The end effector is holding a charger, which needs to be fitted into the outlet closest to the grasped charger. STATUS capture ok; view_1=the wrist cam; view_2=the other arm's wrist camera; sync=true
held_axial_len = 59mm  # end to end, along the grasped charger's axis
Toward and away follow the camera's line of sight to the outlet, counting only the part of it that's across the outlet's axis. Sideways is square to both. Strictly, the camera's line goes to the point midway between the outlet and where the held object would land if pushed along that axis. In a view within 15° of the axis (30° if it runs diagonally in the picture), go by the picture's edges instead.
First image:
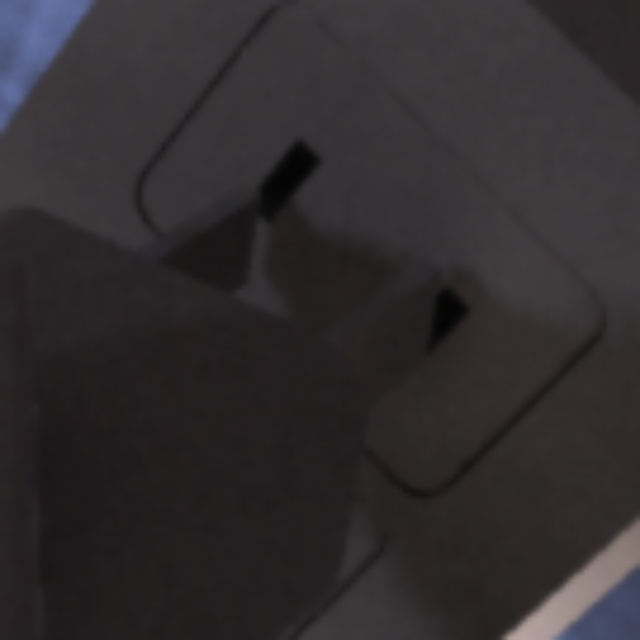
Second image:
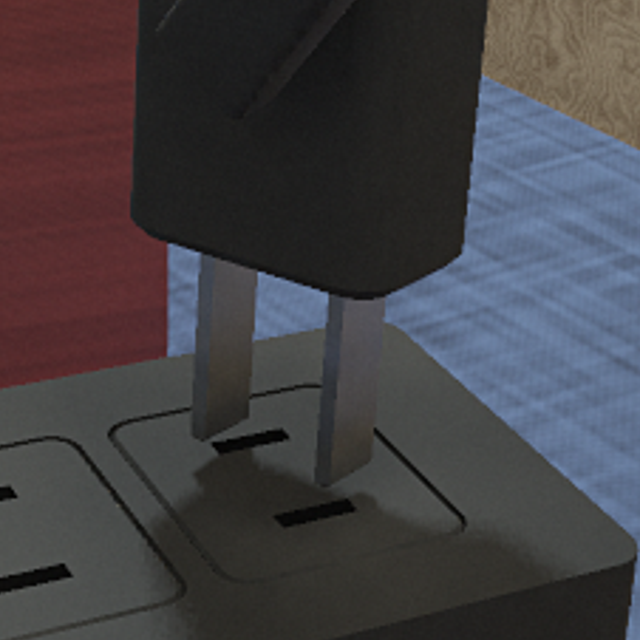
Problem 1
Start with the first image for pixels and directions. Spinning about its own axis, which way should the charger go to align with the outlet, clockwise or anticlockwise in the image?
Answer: It should go clockwise.

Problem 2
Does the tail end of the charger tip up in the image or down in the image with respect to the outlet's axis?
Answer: up

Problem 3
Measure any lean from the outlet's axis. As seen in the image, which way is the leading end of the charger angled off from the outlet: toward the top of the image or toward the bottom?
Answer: bottom

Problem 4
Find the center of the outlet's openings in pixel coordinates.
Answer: (356,254)

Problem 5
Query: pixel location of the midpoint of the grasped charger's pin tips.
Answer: (334,269)

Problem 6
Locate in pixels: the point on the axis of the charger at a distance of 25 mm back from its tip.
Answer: (97,440)

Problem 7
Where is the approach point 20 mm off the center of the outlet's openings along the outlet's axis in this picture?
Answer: (182,413)

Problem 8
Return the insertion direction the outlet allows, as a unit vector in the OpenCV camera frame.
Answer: [0.53, -0.25, 0.81]

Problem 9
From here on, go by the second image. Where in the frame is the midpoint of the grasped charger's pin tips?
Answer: (280,452)

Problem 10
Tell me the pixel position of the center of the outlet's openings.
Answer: (282,476)

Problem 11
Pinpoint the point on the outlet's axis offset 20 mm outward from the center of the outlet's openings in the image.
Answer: (290,262)

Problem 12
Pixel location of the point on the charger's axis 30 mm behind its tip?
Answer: (304,108)

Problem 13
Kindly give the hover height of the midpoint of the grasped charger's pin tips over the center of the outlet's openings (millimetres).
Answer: 2 mm

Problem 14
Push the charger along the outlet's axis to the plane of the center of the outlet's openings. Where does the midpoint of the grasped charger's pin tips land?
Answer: (279,475)

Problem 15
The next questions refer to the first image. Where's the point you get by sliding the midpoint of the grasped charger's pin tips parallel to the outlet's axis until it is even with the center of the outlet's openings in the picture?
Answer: (352,253)

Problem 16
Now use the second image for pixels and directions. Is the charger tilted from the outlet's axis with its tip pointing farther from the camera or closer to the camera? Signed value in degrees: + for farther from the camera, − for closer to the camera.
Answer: -5

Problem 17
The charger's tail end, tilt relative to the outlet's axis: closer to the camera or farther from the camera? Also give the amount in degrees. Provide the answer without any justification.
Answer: farther, 5°

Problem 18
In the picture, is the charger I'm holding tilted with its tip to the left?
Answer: Yes
